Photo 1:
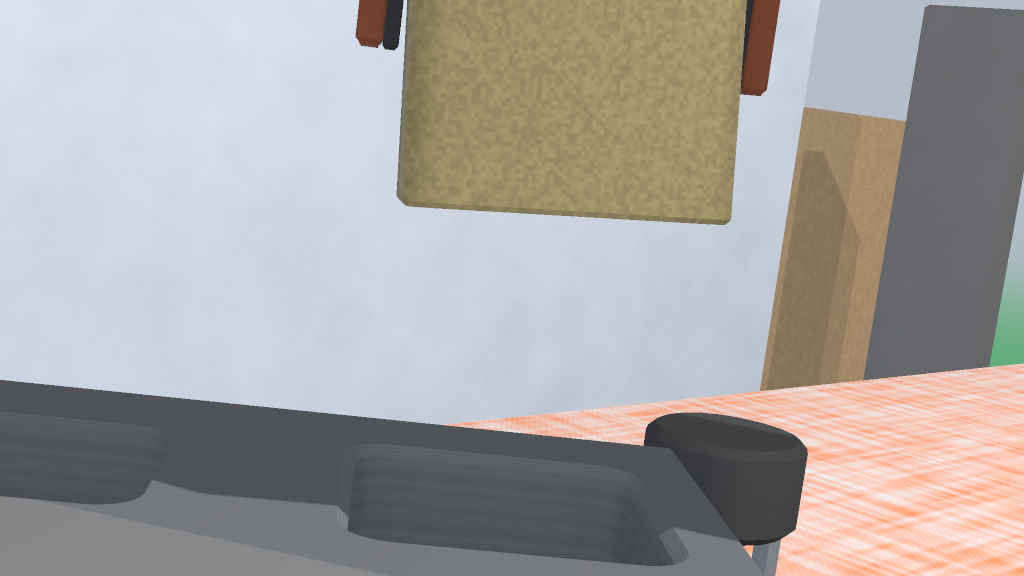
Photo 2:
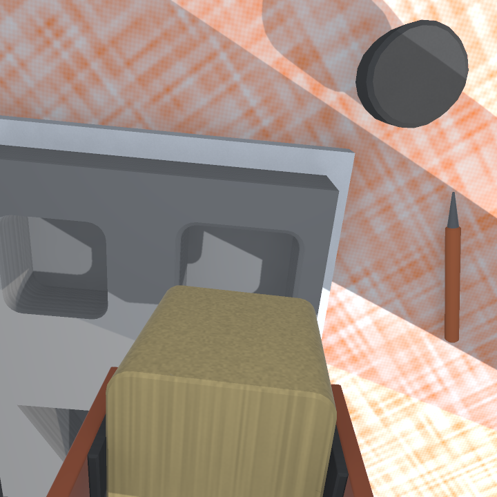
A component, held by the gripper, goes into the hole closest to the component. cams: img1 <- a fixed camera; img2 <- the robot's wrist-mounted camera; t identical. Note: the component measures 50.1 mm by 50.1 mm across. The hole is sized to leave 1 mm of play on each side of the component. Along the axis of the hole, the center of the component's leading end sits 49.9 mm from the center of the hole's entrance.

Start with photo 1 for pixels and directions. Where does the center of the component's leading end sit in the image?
[551, 212]
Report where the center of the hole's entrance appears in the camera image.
[504, 498]
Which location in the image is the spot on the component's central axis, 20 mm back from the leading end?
[558, 89]
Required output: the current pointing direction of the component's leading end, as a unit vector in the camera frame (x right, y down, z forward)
[-0.06, 1.00, 0.07]
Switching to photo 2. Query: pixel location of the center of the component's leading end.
[234, 358]
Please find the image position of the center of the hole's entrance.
[236, 285]
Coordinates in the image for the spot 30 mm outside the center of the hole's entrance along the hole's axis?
[233, 320]
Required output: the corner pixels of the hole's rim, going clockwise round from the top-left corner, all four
[180, 225], [302, 236], [287, 339], [176, 330]
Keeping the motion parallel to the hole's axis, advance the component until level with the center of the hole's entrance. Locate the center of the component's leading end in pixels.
[238, 291]
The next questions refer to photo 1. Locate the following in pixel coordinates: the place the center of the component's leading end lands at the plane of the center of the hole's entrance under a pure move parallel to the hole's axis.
[512, 504]
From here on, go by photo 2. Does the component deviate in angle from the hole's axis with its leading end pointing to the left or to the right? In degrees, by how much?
3° right
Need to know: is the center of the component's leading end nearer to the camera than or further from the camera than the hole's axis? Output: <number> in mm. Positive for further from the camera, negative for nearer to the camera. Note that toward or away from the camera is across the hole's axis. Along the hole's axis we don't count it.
3
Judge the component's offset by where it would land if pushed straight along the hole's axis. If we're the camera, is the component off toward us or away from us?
away from us
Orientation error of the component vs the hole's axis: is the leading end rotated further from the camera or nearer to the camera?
Further
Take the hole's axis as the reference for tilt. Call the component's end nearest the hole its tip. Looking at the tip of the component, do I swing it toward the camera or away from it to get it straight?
Toward
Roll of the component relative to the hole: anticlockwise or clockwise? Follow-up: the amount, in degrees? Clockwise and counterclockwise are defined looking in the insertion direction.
0°
